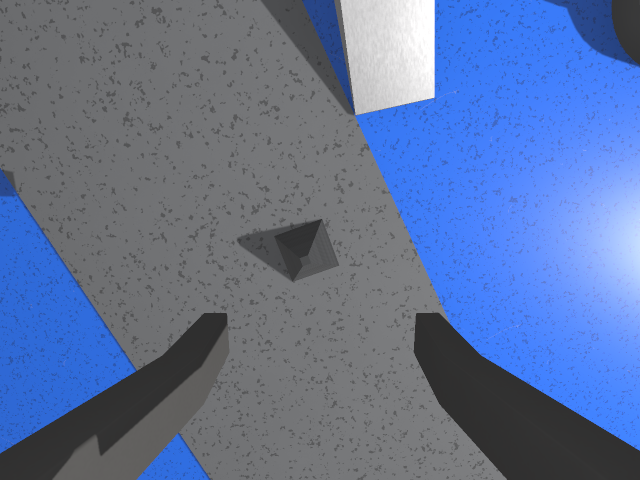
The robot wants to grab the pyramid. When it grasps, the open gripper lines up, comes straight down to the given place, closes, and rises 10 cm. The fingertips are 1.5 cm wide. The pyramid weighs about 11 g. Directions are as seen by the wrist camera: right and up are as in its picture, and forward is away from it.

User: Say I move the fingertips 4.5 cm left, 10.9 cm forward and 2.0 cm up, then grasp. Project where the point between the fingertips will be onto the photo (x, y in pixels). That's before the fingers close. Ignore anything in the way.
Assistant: [251, 257]

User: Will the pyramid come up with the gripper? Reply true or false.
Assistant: false

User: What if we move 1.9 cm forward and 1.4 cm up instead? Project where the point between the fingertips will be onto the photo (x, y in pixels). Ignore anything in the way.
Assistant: [321, 284]

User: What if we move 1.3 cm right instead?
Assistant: [360, 333]
